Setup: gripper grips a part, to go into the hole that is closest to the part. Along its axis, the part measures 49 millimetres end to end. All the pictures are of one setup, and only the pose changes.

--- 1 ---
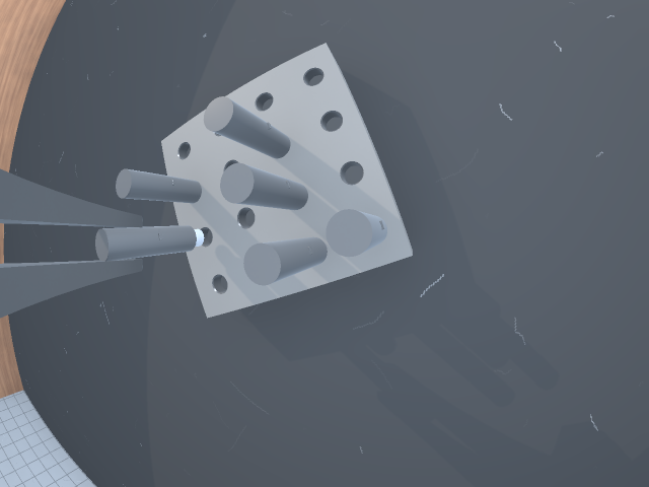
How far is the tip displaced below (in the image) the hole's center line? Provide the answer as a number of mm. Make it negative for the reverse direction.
0.1
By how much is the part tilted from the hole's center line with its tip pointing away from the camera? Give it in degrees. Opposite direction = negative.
-4.9
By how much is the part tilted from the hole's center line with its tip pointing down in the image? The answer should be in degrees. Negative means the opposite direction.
-0.4
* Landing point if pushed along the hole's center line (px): (207, 237)

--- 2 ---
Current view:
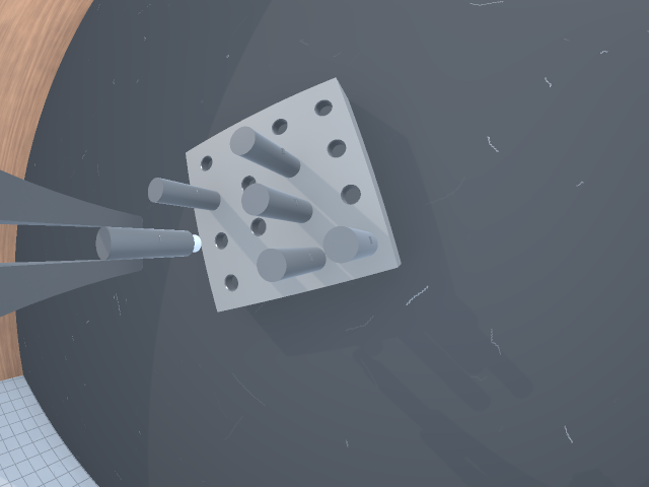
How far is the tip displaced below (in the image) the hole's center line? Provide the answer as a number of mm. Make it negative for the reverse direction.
1.4
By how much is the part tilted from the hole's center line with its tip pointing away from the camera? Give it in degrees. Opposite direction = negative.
0.0
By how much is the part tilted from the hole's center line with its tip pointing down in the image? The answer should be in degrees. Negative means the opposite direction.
0.0
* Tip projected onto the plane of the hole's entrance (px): (229, 243)

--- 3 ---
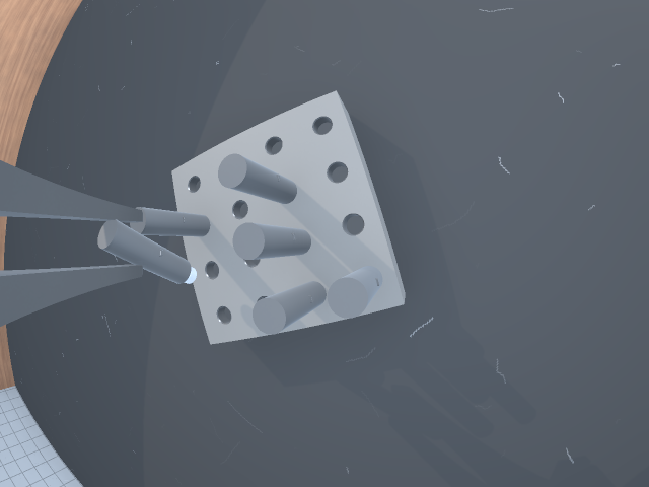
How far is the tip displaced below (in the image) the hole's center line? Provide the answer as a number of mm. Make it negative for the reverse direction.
1.3
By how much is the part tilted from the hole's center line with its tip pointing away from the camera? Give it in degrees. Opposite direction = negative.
4.4
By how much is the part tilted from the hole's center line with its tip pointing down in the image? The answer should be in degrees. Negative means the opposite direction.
21.3
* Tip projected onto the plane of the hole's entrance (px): (212, 272)
